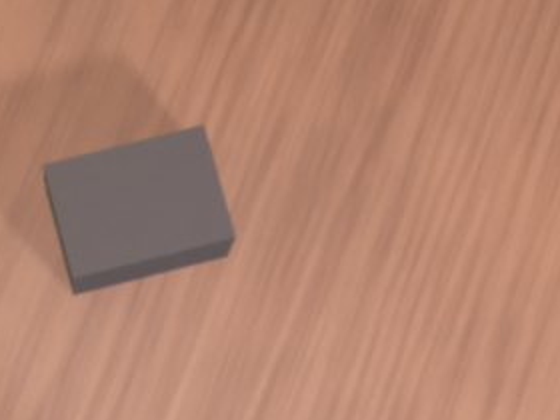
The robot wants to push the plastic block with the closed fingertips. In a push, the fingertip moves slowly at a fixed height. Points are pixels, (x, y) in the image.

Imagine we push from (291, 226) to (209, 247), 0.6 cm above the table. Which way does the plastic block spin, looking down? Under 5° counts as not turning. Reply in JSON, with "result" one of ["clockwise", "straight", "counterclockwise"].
{"result": "clockwise"}

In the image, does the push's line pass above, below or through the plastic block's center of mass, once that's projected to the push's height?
Below it

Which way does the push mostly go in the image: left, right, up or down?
left
